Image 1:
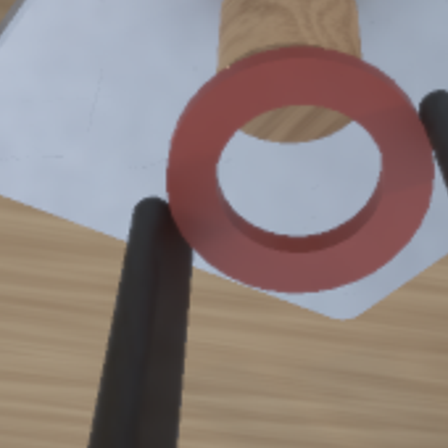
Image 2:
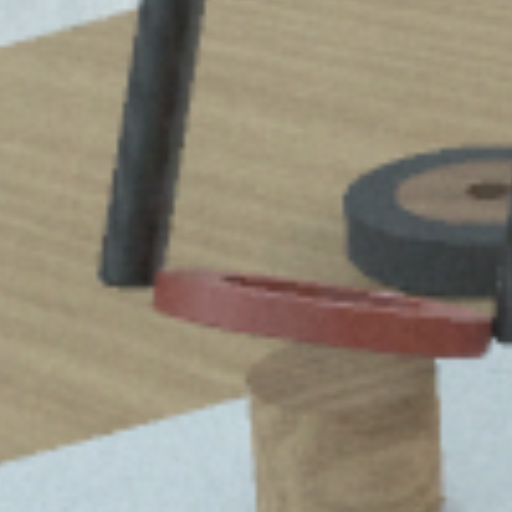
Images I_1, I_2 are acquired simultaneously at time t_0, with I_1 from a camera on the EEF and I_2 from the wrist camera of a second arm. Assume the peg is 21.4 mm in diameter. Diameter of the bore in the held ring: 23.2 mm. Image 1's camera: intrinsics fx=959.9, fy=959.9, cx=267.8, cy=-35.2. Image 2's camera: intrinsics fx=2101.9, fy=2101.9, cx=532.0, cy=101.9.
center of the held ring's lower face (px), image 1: (298, 165)
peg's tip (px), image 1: (290, 95)
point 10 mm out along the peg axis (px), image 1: (291, 151)
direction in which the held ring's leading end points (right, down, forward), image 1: [-0.02, -0.32, 0.95]
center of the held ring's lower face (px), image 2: (321, 330)
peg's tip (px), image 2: (342, 372)
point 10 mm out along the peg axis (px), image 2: (336, 289)
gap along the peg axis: 7.7 mm
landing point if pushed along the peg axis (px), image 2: (325, 395)
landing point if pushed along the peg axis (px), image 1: (297, 123)
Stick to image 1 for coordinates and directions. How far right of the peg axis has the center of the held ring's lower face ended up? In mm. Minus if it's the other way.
1.0
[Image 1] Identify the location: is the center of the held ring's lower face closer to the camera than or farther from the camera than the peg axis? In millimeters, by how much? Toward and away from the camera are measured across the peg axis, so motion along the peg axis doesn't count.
farther, 6.0 mm
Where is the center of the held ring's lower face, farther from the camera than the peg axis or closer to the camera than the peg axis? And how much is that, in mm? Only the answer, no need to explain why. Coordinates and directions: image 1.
farther, 6.0 mm
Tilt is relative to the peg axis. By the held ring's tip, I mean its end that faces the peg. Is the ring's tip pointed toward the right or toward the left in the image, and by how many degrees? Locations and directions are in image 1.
Toward the left, 2.3°
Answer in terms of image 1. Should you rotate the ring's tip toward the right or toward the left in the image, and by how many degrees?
Toward the right, 2.3°
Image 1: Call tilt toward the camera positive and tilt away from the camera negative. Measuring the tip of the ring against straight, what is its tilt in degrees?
-21.7°
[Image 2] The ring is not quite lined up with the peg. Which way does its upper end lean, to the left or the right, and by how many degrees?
To the right, 12.3°
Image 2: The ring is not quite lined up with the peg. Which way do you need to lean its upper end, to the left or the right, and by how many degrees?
To the left, 12.3°
